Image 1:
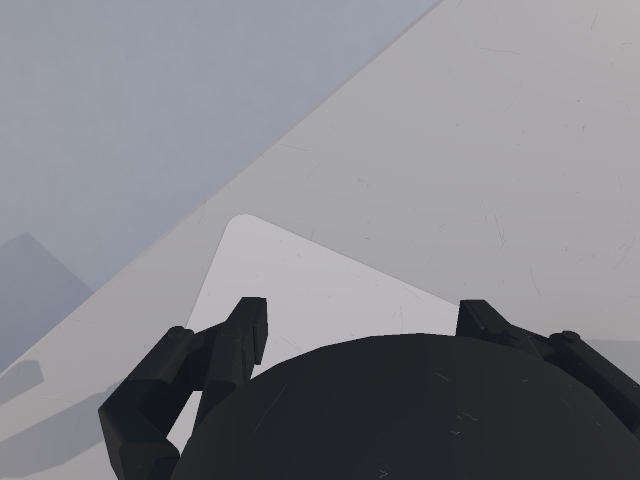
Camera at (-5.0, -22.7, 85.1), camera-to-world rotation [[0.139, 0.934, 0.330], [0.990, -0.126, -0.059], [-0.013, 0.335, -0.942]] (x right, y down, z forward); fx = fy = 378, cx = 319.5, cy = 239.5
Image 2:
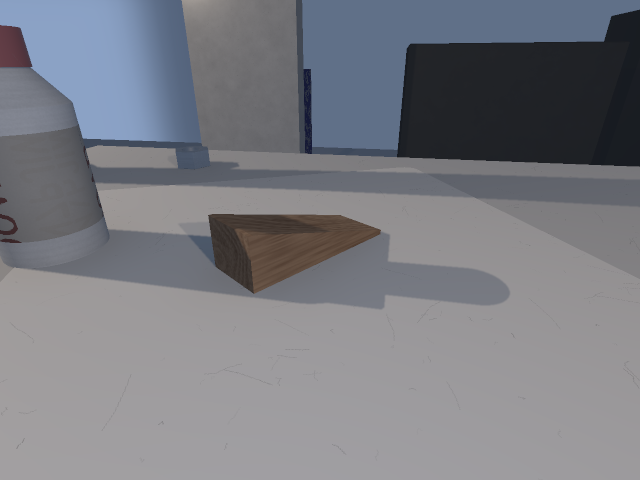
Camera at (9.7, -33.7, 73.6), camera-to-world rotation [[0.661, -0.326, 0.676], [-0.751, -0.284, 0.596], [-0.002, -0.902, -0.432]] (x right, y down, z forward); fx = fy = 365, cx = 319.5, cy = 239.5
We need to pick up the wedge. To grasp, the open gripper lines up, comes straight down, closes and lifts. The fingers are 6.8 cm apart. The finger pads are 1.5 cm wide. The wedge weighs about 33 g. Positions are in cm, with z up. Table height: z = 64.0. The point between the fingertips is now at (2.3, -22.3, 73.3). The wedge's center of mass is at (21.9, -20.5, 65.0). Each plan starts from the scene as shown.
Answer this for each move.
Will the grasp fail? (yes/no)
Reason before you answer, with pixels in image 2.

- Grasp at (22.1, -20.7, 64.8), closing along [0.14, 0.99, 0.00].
Open fingertips: (258, 225) and (333, 267)
Their height above the table: 0.8 cm
Way in: clear.
The fingers overlap it by 1.4 cm from their tips.
Width at the pads: 3.5 cm
Once gripped, the pads press on it head-on.
Weight: about 33 g
Center of mass: (287, 240), 0.2 cm horizontally from the middle of where it's gripped
The pads can hold that.
Answer: no

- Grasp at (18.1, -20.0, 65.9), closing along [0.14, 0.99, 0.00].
Open fingertips: (191, 225) and (259, 275)
Their height above the table: 1.9 cm
Way in: clear.
The fingers overlap it by 1.1 cm from their tips.
Width at the pads: 3.4 cm
Once gripped, the pads press on it head-on.
Weight: about 33 g
Center of mass: (287, 240), 3.4 cm horizontally from the middle of where it's gripped
The pads can hold that.
Answer: no

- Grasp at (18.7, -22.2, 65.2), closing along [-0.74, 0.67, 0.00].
Open fingertips: (184, 275) and (335, 266)
Their height above the table: 1.2 cm
Way in: clear.
The fingers overlap it by 1.7 cm from their tips.
They meet a corner or a slope.
That's too steep for friction to hold.
Answer: yes
